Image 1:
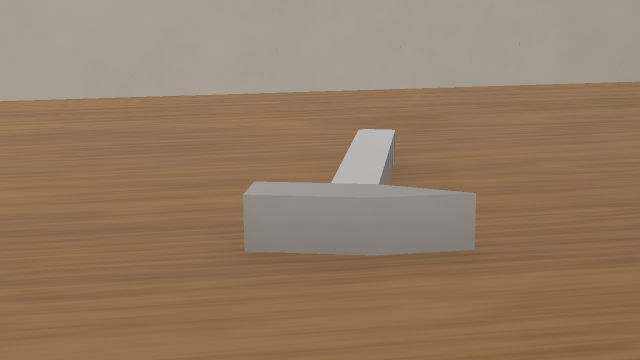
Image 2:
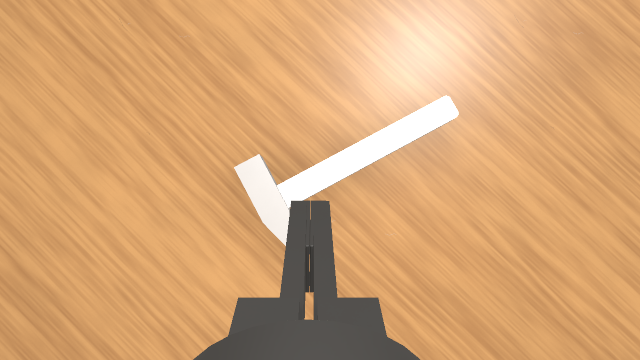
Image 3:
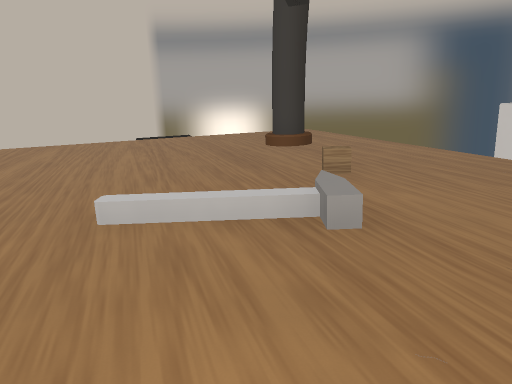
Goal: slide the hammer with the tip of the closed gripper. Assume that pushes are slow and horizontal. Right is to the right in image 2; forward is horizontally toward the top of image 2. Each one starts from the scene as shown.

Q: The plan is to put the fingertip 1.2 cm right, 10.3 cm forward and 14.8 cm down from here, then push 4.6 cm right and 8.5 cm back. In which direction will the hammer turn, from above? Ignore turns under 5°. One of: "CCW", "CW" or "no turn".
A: CW

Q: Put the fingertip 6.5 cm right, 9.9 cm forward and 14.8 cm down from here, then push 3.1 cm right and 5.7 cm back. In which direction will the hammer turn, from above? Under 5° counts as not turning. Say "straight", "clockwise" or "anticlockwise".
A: clockwise
